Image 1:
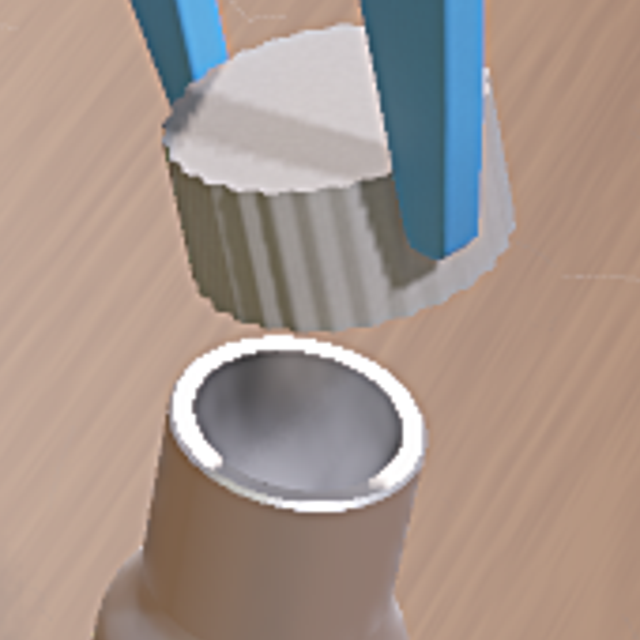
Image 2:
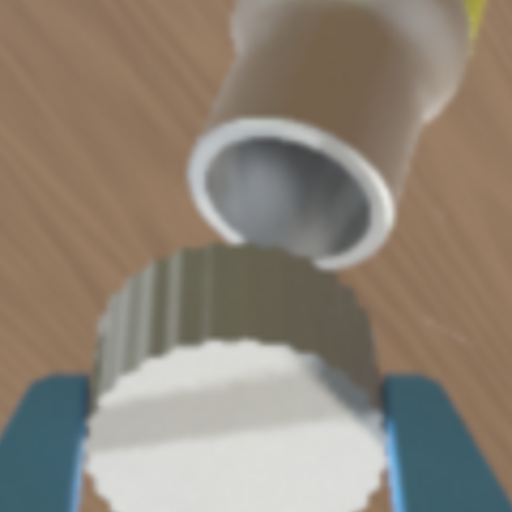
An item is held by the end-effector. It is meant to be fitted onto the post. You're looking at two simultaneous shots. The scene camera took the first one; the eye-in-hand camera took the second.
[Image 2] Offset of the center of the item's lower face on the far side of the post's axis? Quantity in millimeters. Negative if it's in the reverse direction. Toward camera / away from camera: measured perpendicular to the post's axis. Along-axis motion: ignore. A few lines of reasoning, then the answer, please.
Image 2: leading end at (235, 350), post at (287, 200)
Image 1: leading end at (352, 243), post at (298, 418)
Let g be the gap along the axis, d the offset away from image 2's camera, and s the offset to the right in image 2
s ≈ 0.5 mm
In image 2 it looks 16.0 mm out along the axis: 0.75 g + 0.66 d = 16.0
In image 1 it looks 1.6 mm across the axis (right is positive): 0.86 d - 0.5 s = 1.6
Solving: g = 19.4 mm, d = 2.2 mm
Final answer: 2.2

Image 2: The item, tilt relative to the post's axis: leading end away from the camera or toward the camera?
Away

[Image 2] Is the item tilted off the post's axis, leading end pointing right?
No
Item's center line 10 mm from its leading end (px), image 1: (332, 144)
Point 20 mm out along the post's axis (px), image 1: (333, 245)
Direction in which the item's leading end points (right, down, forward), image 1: [0.23, 0.83, 0.51]
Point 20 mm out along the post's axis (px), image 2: (233, 342)
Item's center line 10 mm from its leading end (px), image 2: (235, 423)
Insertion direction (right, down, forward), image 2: [0.30, -0.65, 0.70]
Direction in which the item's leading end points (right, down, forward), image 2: [0.01, -0.53, 0.85]
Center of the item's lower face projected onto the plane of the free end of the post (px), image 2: (287, 213)
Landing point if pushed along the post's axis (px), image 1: (317, 411)

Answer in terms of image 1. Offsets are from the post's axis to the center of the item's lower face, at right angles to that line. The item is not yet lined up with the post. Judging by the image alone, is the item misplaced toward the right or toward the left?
Toward the right

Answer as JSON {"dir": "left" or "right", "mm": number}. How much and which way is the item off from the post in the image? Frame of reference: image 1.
{"dir": "right", "mm": 1.6}
